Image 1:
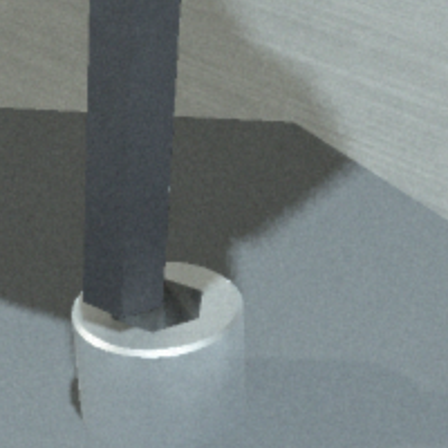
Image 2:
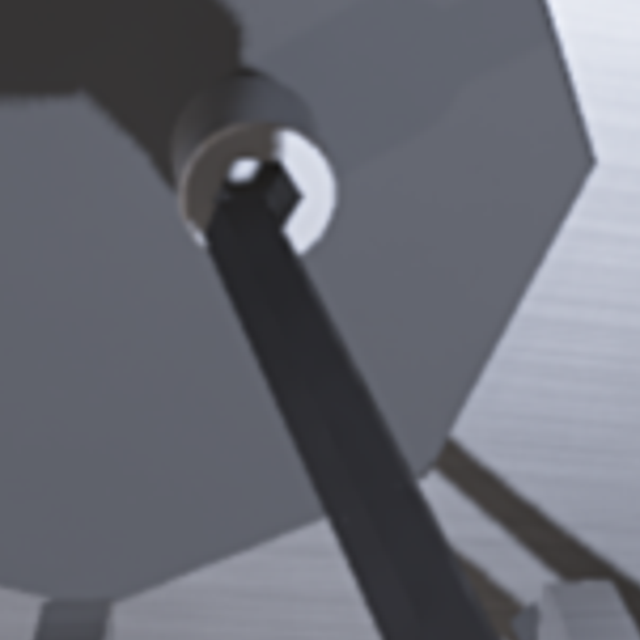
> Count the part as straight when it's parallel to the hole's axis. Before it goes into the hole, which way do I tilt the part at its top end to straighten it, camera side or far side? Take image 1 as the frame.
Far side

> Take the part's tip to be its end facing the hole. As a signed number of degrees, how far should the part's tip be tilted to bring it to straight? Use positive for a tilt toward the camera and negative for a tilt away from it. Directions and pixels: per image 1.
+5°

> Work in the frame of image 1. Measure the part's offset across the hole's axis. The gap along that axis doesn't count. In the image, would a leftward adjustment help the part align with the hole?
No

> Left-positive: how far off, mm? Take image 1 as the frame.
3 mm

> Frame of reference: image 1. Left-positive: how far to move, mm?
-3 mm

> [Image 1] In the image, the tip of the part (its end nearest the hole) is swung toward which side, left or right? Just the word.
left

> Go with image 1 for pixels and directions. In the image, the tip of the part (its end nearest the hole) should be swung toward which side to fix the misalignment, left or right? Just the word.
right
